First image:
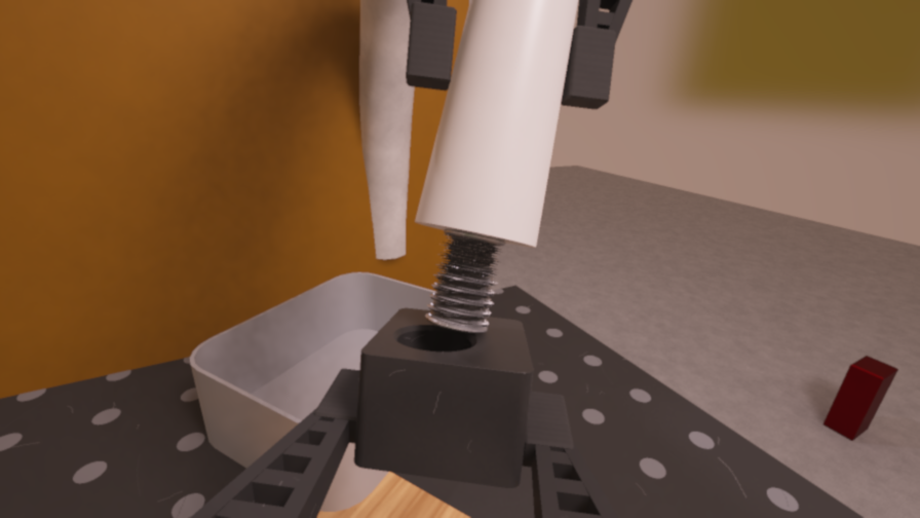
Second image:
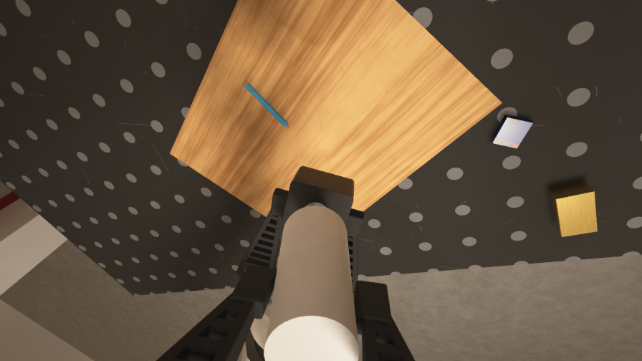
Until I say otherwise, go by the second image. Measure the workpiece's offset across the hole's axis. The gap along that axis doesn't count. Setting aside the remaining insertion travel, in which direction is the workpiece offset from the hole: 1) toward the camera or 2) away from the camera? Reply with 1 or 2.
1
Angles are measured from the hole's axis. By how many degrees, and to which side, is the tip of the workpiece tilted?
6° to the left
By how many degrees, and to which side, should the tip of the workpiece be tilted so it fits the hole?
6° to the right
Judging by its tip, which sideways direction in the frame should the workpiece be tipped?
Right
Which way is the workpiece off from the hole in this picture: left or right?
right
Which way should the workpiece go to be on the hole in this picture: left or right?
left
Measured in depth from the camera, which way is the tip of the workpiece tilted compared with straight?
Away from the camera
